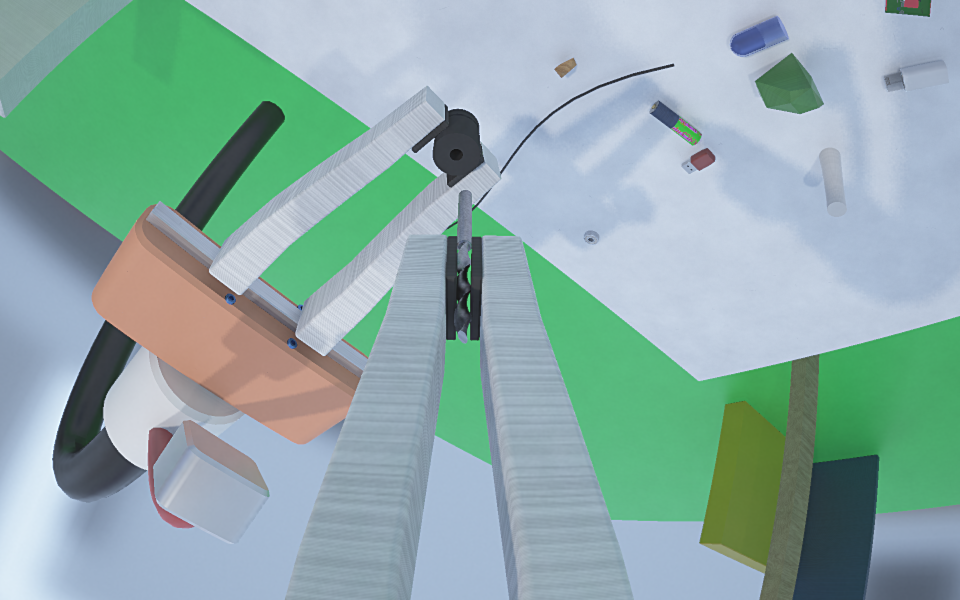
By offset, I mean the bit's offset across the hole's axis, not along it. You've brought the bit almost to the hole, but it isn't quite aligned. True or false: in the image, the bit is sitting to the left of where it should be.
False
